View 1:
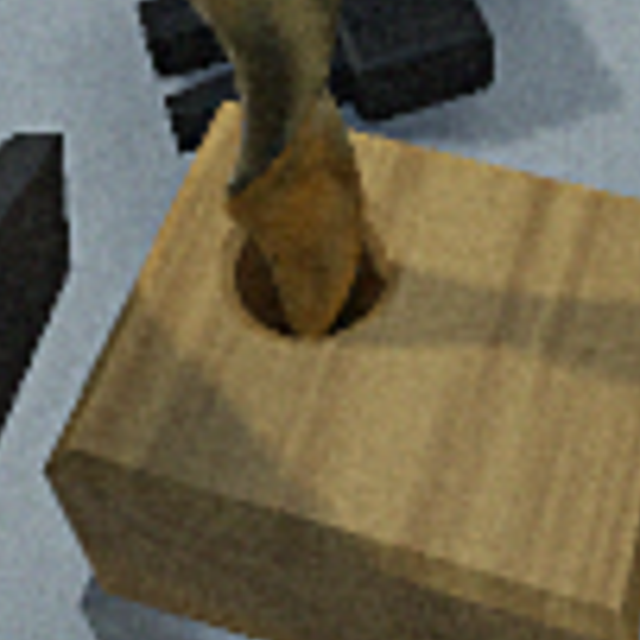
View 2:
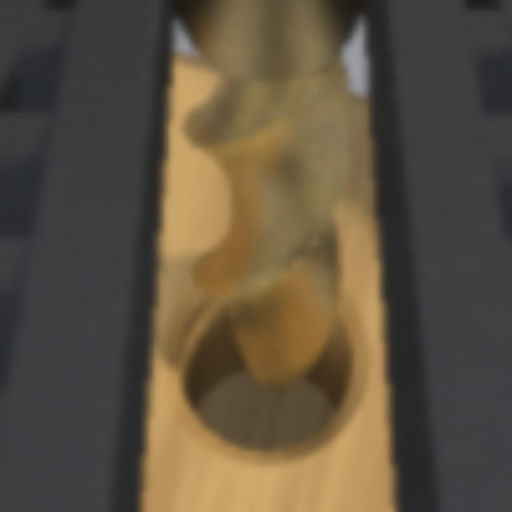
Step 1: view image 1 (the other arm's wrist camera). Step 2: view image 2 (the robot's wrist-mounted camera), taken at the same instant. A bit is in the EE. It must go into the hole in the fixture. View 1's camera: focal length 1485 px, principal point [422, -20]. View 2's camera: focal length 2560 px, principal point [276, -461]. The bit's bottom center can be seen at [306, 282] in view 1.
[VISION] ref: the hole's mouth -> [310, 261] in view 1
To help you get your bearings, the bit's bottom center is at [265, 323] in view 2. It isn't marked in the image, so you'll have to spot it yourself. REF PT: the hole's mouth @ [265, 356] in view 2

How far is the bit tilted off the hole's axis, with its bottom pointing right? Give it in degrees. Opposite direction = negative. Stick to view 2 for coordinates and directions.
0

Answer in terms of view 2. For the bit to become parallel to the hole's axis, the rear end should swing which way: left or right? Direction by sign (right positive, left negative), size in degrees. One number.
0

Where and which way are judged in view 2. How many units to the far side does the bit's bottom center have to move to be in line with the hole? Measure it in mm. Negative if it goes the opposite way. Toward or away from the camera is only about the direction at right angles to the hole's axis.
-2

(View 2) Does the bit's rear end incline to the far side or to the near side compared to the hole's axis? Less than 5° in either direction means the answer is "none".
none
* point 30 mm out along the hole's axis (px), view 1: [274, 10]
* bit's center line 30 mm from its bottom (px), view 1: [266, 38]
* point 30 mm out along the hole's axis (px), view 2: [265, 209]
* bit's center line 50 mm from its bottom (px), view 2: [269, 24]
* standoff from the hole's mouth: 0 mm
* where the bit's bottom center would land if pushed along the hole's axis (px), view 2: [265, 325]
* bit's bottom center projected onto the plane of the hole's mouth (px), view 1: [307, 285]
